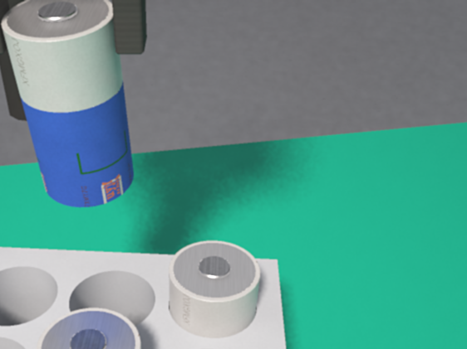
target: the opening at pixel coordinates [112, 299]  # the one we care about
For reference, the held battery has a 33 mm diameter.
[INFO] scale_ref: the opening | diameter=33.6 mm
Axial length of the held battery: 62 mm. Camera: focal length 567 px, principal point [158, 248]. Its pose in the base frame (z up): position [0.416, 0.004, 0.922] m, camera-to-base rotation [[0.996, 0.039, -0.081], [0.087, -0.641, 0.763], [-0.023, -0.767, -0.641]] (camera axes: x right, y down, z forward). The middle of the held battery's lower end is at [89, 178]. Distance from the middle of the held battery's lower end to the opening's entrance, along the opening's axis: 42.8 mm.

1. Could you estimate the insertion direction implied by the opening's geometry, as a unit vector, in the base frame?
[0.00, 0.00, -1.00]
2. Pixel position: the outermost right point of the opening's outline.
[154, 294]
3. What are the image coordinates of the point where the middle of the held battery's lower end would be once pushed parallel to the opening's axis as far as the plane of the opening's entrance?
[99, 265]
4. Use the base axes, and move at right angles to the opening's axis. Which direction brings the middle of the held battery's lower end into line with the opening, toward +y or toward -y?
-y
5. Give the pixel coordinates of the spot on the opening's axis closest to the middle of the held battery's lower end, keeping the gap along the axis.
[102, 210]
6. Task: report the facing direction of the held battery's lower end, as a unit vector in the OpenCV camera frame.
[0.06, 0.69, 0.72]
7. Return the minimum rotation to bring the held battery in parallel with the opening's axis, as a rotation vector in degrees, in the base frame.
[-6, 2, 0]
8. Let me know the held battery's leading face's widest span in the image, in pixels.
90
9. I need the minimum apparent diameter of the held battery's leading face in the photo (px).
55
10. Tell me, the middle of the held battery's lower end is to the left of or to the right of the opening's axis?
Left
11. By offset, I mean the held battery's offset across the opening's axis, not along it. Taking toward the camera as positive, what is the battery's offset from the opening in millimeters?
-21.1 mm
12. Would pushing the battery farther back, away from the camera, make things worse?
Yes
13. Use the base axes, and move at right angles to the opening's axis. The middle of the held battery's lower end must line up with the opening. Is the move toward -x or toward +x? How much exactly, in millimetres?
8.3 mm +x
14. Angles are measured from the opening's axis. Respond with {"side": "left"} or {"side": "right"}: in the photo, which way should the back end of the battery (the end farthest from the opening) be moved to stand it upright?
{"side": "right"}
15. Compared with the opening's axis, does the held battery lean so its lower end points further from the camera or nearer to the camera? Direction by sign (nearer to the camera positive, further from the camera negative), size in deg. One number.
-6
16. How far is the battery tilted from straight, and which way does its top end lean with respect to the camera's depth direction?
6 degrees, top end toward the camera
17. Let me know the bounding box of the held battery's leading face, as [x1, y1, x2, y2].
[44, 151, 133, 208]
